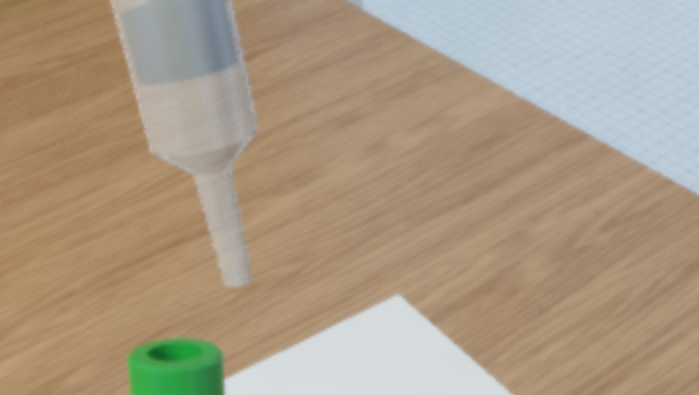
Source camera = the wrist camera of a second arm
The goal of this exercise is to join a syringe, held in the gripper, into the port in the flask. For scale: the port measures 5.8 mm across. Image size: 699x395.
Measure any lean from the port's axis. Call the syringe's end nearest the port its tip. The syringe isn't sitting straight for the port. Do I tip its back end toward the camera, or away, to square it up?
Away
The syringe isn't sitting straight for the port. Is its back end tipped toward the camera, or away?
Toward
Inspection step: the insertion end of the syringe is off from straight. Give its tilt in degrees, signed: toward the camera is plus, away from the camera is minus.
-5°
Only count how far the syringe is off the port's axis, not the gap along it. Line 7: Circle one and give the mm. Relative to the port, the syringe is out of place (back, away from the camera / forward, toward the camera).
Back, away from the camera, 3.5 mm
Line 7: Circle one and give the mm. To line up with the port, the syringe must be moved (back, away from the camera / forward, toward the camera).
Forward, toward the camera, 3.5 mm
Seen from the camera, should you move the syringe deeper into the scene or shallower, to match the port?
Shallower
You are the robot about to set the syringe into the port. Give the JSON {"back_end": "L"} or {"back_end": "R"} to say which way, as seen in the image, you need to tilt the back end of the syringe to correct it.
{"back_end": "R"}
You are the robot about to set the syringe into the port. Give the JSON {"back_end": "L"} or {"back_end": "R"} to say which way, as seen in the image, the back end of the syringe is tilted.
{"back_end": "L"}
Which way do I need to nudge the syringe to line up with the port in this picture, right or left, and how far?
Left, 7.0 mm
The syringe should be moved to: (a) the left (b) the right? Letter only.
a
